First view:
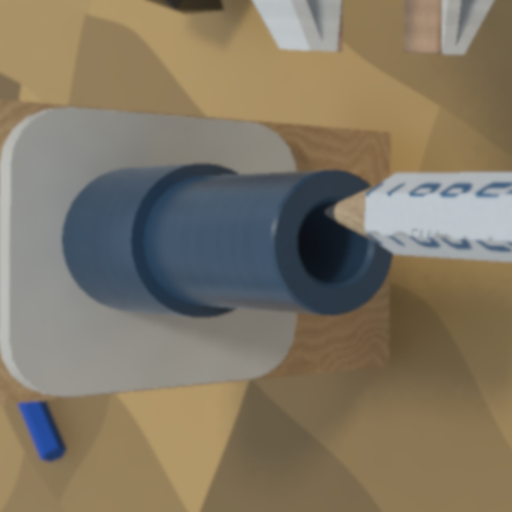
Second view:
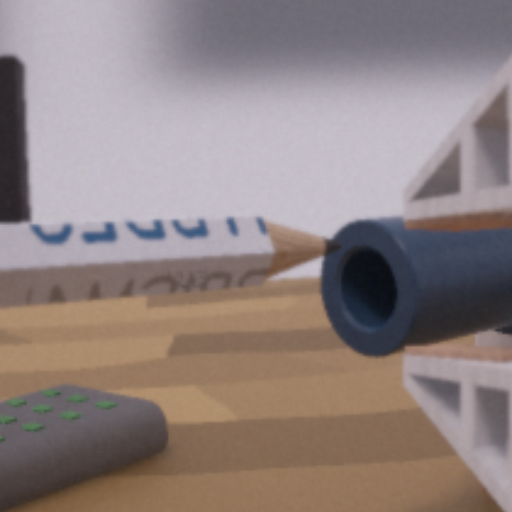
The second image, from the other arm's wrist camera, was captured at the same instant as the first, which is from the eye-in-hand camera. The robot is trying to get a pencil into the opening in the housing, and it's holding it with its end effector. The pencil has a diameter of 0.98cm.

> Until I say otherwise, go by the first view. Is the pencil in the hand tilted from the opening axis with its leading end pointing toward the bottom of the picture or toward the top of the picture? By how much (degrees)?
up, 1.3°
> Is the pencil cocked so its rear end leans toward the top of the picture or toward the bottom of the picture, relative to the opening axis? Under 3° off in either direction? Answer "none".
none
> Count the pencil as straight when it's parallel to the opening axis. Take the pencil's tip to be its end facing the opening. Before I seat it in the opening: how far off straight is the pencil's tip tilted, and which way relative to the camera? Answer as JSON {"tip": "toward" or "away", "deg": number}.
{"tip": "away", "deg": 2.8}
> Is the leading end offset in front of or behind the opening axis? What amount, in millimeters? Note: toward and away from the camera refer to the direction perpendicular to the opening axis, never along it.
in front, 7 mm
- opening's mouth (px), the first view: (336, 242)
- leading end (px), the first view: (328, 212)
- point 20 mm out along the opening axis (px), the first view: (429, 244)
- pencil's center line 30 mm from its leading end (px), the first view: (473, 216)
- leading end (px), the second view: (339, 245)
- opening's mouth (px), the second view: (365, 289)
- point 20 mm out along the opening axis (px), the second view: (256, 307)
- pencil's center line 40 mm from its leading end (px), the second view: (66, 261)
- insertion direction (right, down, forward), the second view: [0.75, -0.12, 0.65]
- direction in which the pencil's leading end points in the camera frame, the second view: [0.76, -0.07, 0.64]
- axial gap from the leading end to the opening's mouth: 9 mm
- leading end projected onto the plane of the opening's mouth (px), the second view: (383, 240)
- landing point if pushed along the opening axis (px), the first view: (290, 212)
